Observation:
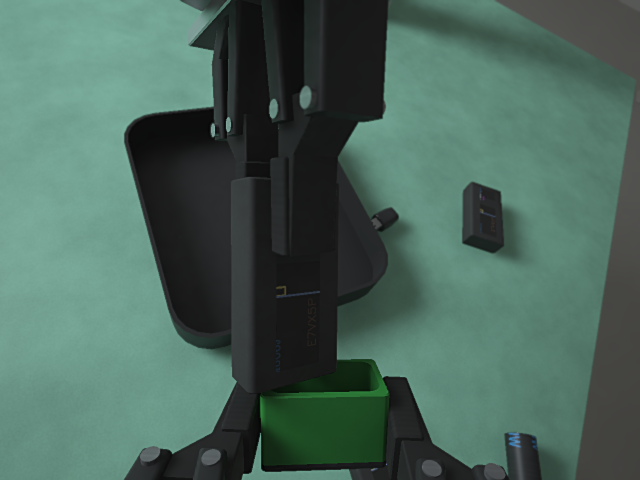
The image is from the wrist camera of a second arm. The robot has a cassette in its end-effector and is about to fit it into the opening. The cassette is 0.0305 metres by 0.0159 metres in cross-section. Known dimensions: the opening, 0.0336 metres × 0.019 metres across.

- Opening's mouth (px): [323, 375]
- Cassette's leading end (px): [285, 374]
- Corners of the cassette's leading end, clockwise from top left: [231, 376], [312, 357], [337, 372], [250, 395]
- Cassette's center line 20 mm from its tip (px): [285, 311]
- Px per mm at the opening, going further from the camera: 1.6
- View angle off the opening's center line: 62°
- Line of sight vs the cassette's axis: 67°
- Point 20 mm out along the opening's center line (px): [324, 315]
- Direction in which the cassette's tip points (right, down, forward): [-0.01, 1.00, 0.06]
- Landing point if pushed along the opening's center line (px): [285, 377]
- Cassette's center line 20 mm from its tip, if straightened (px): [285, 312]
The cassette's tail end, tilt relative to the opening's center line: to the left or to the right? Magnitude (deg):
0°
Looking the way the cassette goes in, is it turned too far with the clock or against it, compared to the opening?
Against it
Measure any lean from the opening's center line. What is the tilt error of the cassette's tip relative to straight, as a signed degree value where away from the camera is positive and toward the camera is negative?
-5°
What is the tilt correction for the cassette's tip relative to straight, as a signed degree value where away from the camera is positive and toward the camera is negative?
+5°
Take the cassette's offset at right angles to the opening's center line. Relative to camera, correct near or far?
Far
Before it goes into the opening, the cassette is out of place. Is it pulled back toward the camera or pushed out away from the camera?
Pulled back
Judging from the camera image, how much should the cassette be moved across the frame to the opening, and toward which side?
11.9 mm toward the right
